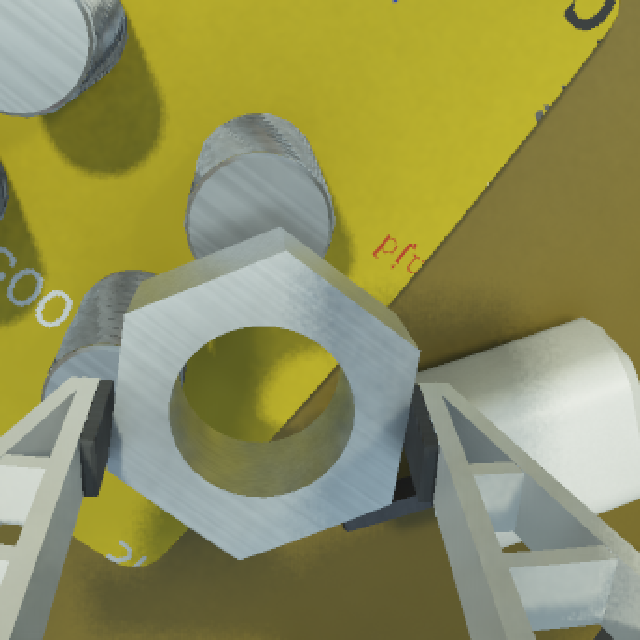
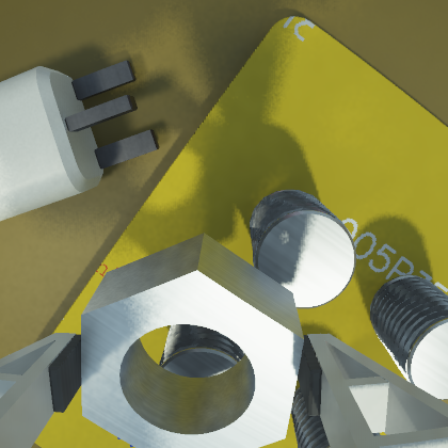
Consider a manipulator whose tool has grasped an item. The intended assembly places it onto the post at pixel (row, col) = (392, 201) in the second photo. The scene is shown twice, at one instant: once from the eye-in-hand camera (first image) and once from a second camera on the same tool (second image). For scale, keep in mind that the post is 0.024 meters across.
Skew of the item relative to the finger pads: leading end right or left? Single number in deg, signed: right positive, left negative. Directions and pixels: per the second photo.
1

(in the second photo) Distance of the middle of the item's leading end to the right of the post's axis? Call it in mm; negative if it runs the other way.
-3.6

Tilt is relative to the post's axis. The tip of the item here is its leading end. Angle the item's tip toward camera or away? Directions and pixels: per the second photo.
away

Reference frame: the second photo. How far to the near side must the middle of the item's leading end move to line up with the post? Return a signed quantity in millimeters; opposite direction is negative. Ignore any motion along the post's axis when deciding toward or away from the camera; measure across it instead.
-19.7
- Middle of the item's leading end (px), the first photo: (259, 368)
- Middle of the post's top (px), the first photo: (259, 225)
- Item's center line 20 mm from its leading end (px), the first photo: (261, 413)
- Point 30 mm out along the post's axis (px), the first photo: (261, 289)
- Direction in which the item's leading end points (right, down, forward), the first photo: [0.00, -0.03, 1.00]
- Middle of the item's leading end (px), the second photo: (194, 330)
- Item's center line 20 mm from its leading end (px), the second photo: (187, 381)
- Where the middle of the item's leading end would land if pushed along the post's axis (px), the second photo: (197, 315)
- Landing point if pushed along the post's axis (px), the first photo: (258, 345)

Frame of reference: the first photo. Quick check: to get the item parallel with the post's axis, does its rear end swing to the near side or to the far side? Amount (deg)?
Far side, 7°

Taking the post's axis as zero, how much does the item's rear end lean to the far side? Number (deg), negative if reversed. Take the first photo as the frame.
-7

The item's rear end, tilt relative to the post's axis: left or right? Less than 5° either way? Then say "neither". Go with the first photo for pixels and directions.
neither
